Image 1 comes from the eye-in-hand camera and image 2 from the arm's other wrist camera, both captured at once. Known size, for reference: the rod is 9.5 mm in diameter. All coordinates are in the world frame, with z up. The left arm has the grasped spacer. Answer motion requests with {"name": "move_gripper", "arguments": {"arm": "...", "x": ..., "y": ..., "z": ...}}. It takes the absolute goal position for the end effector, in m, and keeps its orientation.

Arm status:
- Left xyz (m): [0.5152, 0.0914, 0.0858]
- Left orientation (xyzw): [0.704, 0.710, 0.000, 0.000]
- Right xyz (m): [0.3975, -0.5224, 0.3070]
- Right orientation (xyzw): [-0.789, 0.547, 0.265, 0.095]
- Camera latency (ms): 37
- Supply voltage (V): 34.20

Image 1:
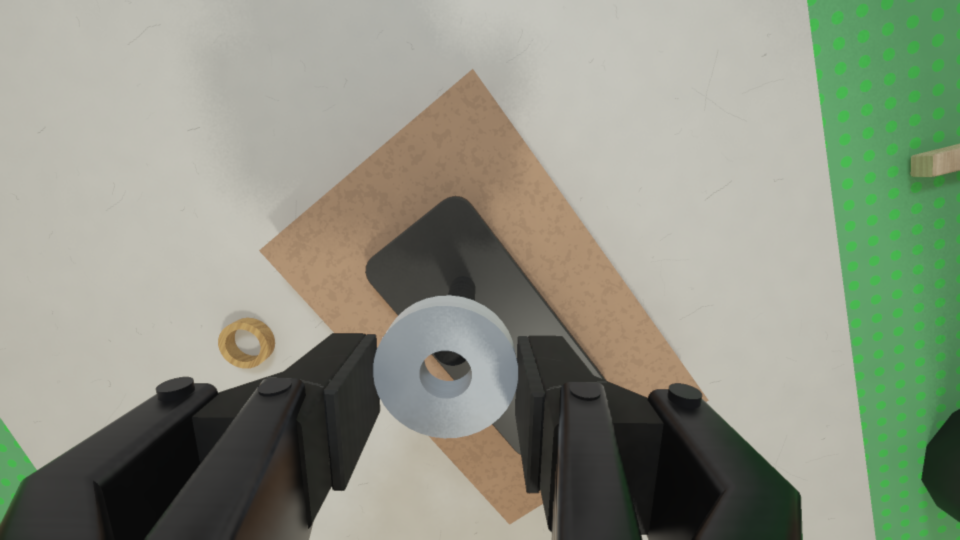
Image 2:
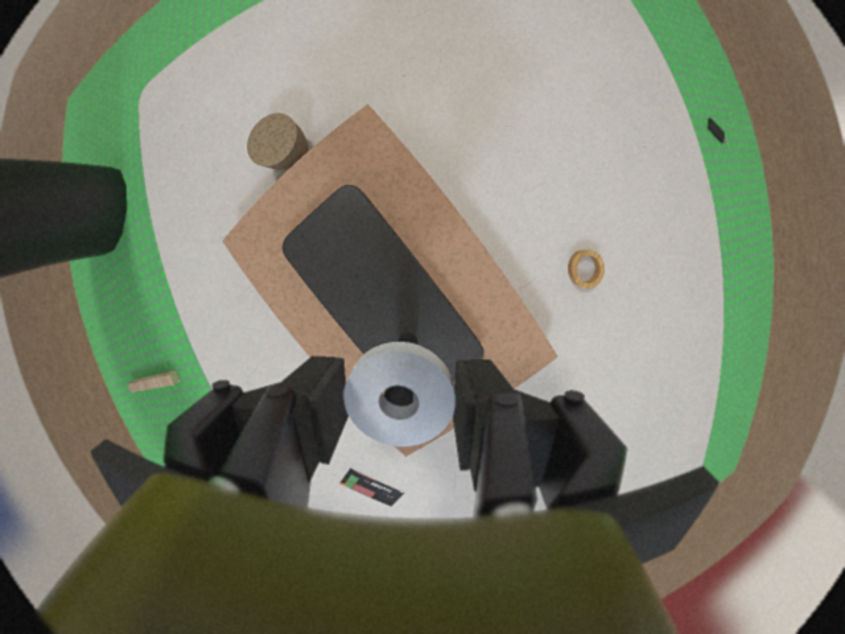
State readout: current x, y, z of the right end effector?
[0.3975, -0.5224, 0.3070]
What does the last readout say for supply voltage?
34.20 V
